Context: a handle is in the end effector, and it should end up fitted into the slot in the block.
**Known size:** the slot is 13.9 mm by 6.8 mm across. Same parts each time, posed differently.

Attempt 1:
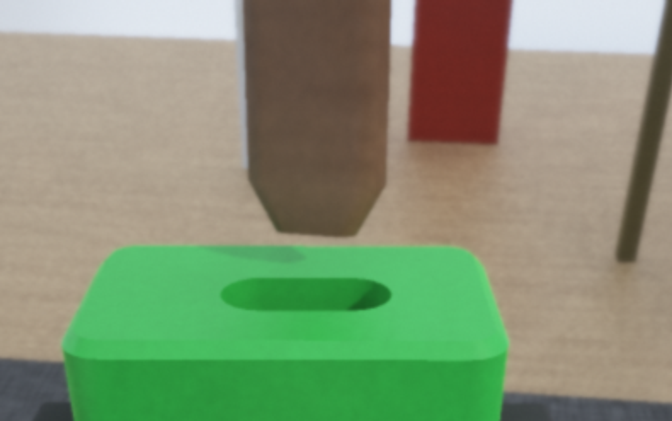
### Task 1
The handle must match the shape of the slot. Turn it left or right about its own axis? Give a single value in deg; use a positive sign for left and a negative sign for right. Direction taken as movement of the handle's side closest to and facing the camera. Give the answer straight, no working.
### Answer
-19
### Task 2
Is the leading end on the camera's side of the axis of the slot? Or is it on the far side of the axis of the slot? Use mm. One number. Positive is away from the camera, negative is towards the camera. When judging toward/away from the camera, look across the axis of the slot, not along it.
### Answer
+5
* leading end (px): [316, 232]

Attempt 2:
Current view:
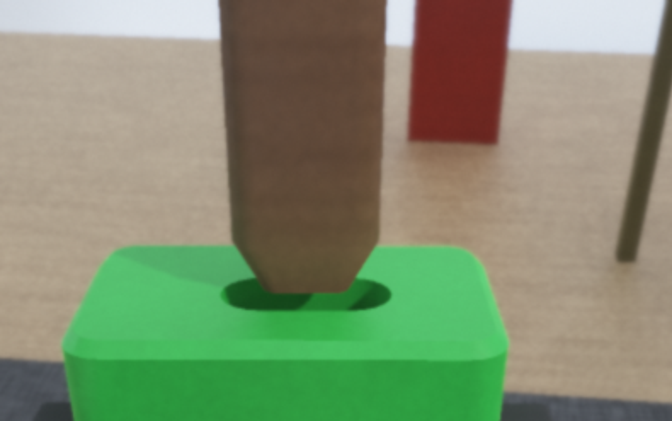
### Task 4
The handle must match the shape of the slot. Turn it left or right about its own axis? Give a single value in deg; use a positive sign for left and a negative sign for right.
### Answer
0
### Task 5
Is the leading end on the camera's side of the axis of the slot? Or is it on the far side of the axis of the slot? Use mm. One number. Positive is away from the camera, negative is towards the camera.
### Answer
0
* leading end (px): [306, 286]

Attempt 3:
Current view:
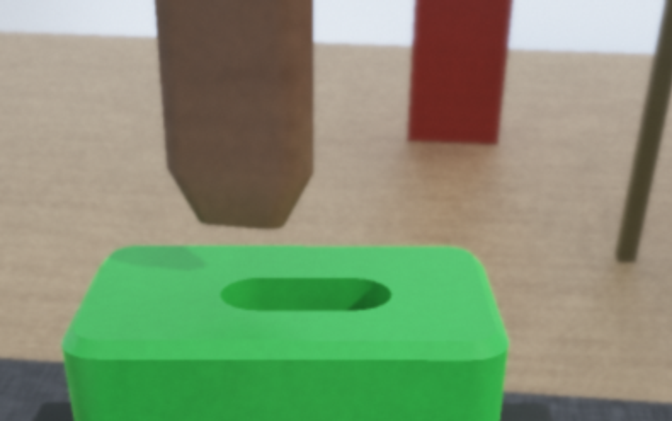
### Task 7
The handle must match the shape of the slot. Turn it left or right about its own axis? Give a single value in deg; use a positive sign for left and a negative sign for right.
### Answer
-16
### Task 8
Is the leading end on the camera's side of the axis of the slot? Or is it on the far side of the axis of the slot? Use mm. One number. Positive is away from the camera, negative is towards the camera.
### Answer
+1
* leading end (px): [241, 222]

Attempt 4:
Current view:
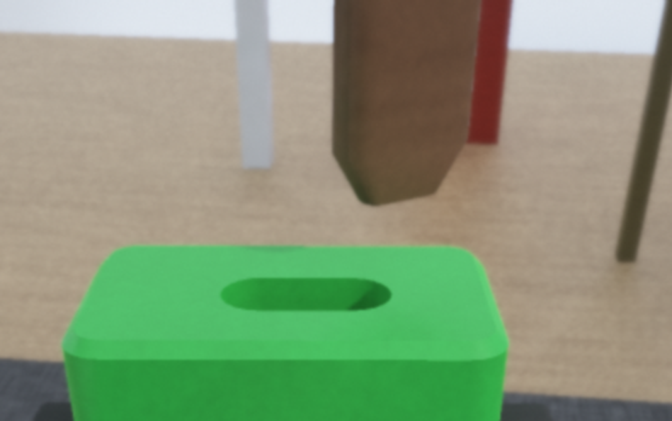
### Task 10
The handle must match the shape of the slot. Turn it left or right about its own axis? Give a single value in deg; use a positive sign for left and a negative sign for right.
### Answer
+28
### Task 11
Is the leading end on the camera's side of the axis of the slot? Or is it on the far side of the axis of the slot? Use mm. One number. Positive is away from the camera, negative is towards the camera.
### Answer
+4
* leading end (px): [398, 194]

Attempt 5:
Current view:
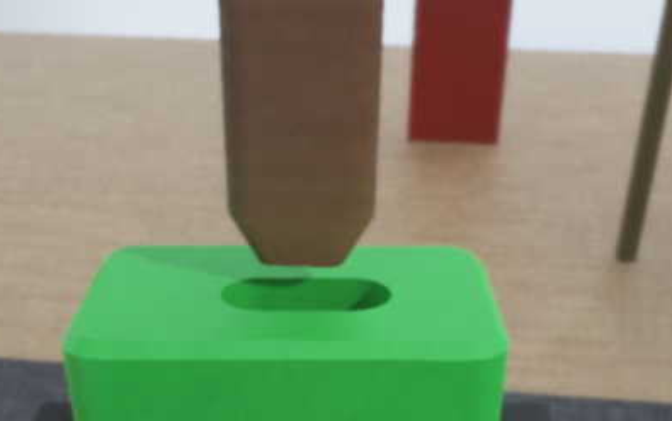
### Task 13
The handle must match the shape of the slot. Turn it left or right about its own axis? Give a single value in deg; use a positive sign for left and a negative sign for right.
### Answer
-3
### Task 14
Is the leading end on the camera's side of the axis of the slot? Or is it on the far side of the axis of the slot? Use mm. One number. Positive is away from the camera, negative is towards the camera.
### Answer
+2
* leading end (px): [301, 260]

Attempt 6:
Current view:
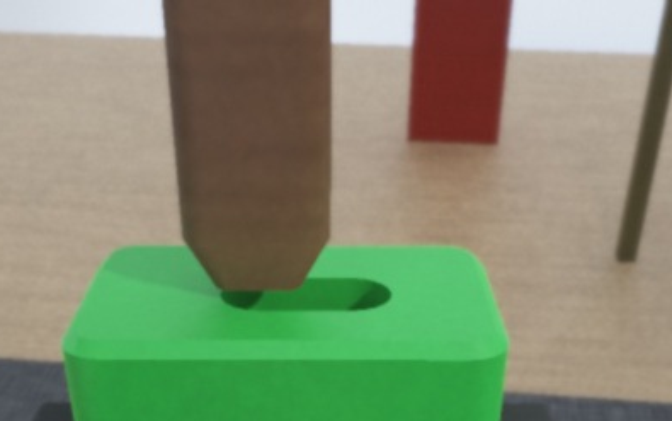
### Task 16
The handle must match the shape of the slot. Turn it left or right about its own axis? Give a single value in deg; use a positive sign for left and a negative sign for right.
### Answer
0
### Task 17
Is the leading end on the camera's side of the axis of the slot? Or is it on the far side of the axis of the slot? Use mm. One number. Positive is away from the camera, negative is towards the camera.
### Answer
0
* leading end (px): [258, 284]

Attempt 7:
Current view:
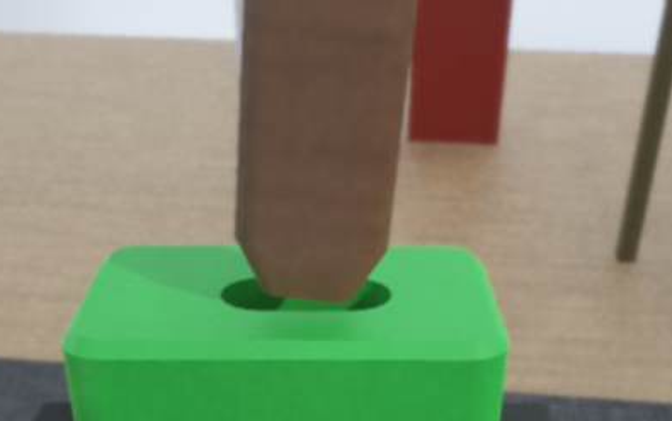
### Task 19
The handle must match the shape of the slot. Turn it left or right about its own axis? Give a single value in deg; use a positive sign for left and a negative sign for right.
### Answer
-5
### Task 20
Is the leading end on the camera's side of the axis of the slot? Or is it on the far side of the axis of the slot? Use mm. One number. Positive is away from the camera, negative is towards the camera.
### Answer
-4
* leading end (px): [307, 294]
